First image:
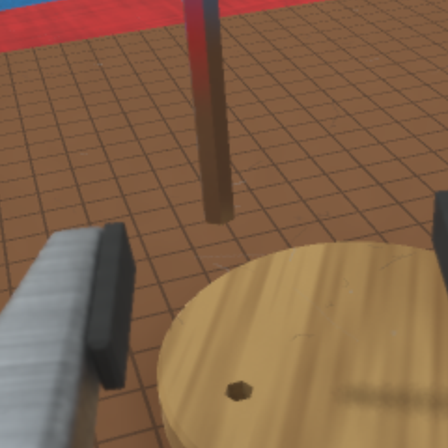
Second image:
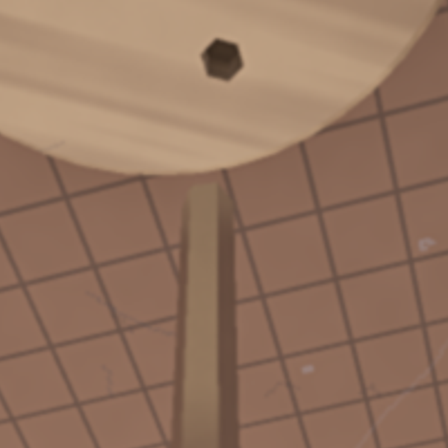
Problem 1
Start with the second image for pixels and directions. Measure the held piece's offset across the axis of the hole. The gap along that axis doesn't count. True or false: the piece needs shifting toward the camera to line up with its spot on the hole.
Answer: True

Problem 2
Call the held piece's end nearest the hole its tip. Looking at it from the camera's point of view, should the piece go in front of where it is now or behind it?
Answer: front

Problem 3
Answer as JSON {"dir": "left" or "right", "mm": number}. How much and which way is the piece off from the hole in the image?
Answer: {"dir": "left", "mm": 0.8}

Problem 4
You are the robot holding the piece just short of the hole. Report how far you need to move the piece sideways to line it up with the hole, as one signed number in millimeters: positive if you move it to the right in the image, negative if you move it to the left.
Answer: +0.8 mm

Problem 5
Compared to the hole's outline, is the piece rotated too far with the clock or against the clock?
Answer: against

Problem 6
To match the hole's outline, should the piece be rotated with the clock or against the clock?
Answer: with

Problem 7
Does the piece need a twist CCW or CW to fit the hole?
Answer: It needs a 22° twist CW.
